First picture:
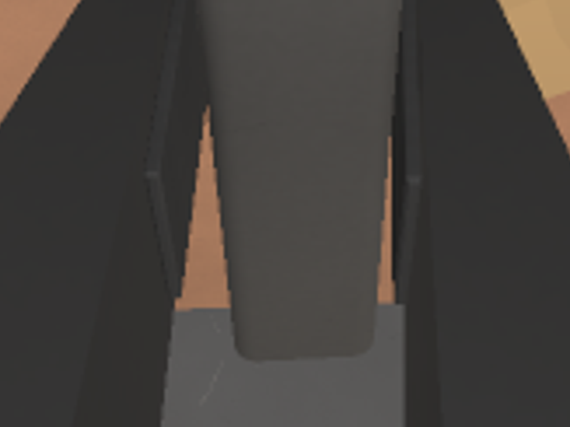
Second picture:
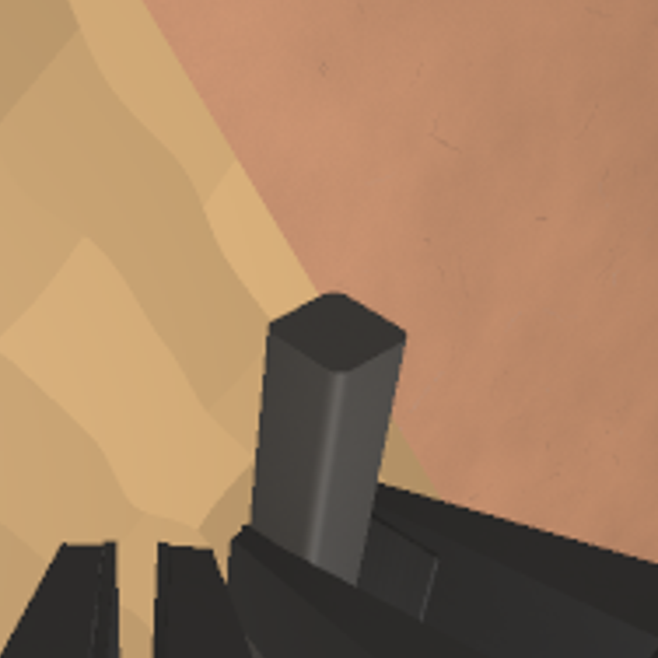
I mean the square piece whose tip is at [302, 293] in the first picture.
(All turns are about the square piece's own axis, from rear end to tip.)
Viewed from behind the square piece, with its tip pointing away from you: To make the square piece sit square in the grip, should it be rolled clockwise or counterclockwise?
Clockwise

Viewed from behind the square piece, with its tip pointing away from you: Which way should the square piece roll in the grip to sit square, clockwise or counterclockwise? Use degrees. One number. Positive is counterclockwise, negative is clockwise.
-5
